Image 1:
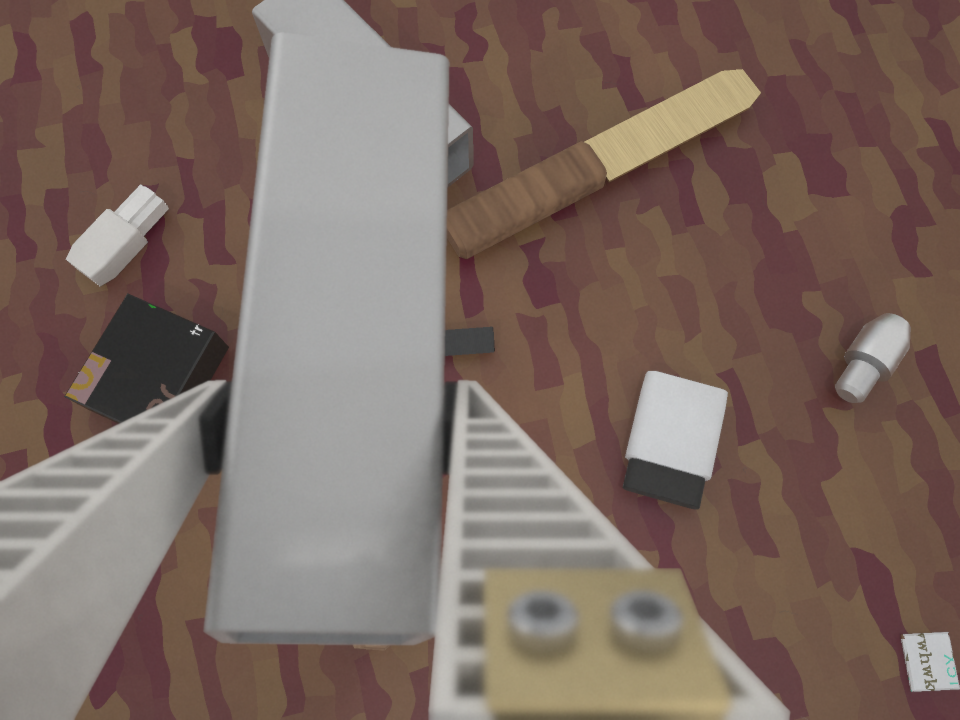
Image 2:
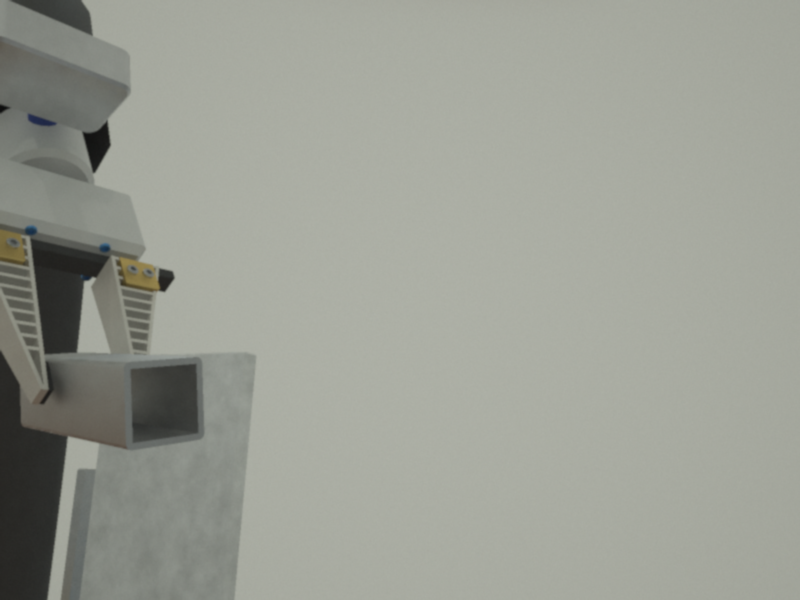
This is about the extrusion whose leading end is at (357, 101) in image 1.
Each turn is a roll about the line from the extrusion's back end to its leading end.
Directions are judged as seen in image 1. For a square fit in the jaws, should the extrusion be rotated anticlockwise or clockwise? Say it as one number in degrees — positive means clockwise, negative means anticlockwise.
-11
